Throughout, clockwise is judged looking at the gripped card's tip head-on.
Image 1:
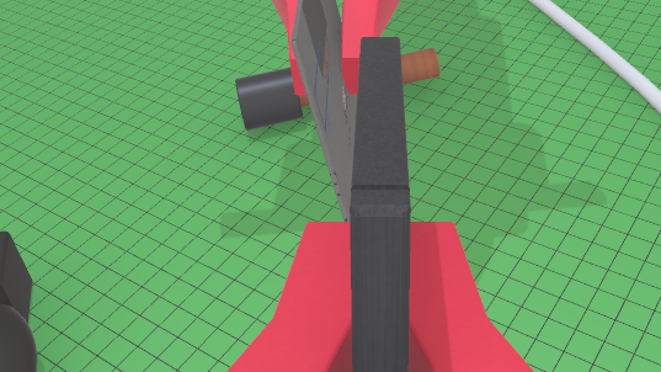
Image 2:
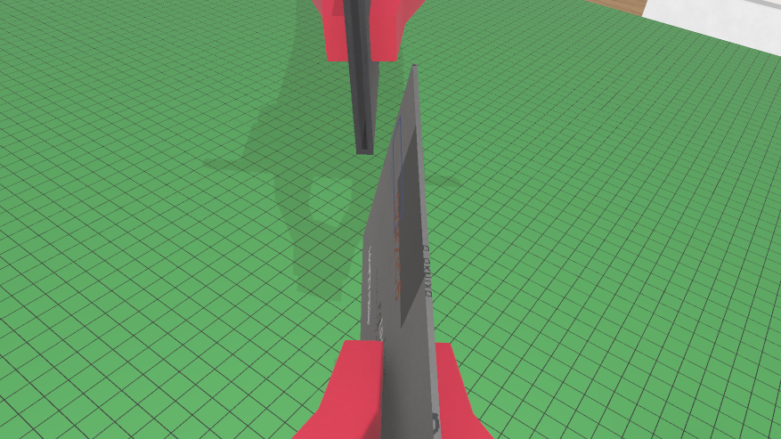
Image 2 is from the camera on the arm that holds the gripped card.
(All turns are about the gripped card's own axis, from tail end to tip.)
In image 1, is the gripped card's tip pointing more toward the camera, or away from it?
Toward
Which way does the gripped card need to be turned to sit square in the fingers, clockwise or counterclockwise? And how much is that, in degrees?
12 deg clockwise
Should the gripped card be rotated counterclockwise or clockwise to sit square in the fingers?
Clockwise
